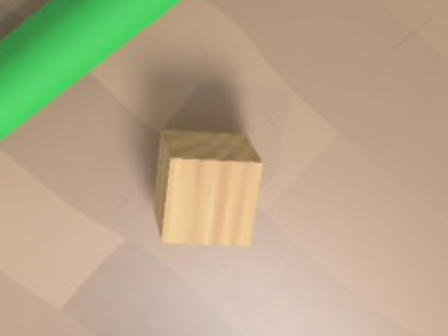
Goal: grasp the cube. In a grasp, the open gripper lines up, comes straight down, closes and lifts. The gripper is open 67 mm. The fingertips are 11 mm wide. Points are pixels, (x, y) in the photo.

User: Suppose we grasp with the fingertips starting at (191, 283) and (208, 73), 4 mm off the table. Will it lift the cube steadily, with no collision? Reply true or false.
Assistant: true
